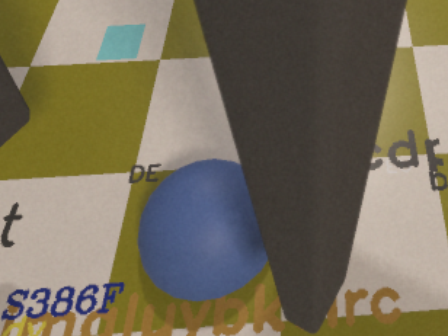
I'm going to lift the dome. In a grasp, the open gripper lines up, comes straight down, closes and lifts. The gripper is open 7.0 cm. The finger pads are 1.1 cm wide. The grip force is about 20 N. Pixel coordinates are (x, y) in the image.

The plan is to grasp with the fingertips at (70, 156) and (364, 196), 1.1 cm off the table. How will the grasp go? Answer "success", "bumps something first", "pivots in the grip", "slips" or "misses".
slips
